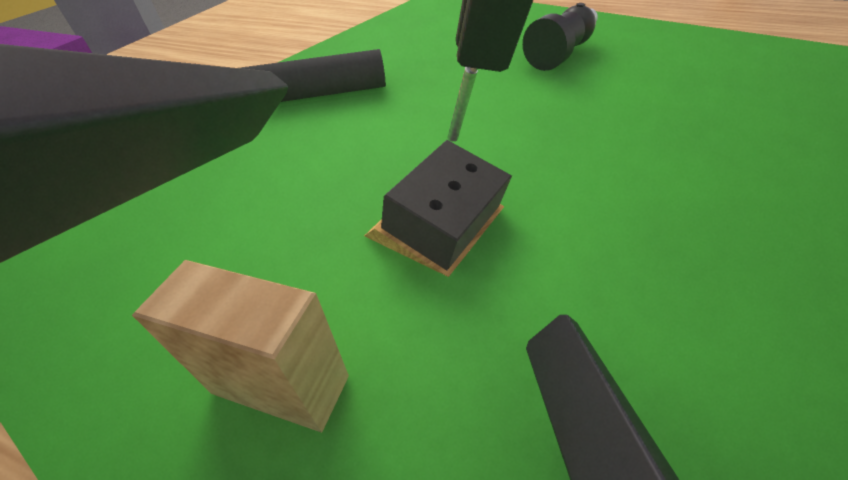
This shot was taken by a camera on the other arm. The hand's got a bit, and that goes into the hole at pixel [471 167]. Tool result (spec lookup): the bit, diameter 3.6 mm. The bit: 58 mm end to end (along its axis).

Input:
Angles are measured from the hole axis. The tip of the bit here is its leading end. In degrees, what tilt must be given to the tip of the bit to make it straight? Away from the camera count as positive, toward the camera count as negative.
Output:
-5°

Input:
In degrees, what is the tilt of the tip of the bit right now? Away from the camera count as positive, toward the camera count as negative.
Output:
+5°

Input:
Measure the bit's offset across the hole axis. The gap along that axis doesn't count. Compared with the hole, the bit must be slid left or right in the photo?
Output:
Right
